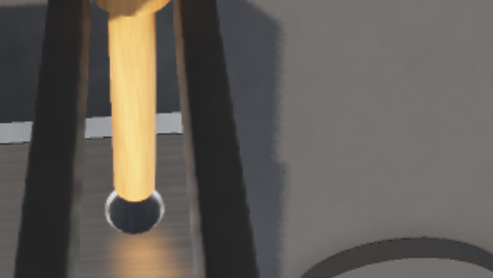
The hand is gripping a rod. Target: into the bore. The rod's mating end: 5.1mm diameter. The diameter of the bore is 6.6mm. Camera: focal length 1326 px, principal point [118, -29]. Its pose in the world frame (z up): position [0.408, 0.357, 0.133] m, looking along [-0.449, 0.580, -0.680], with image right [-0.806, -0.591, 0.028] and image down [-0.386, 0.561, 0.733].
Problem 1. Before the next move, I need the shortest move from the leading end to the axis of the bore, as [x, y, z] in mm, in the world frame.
[0.2, 0.2, 0.6]
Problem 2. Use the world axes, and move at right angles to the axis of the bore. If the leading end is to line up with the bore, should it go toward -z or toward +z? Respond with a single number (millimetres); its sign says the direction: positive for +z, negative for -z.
+0.6
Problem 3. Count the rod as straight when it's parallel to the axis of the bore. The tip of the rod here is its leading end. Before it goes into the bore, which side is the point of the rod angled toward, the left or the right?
It's angled toward the left.
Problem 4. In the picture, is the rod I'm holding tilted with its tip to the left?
Yes
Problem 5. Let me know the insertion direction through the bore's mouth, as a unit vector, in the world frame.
[-0.64, 0.77, 0.00]
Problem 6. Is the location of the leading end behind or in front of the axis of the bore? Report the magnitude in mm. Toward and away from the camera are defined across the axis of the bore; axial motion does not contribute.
behind, 0.5 mm
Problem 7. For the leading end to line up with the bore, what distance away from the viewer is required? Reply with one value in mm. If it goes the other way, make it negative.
-0.5
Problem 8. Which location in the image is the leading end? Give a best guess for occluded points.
[134, 183]
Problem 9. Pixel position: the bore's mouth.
[134, 208]
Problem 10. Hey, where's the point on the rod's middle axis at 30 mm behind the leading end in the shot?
[132, 23]
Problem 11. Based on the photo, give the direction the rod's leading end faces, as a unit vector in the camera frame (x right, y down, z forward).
[0.02, 0.69, 0.73]
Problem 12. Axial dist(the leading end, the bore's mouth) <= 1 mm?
no
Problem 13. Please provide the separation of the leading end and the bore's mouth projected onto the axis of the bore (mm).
4.7 mm
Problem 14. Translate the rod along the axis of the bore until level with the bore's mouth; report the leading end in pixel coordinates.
[136, 204]
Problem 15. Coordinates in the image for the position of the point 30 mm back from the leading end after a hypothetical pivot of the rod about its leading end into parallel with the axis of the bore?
[118, 26]
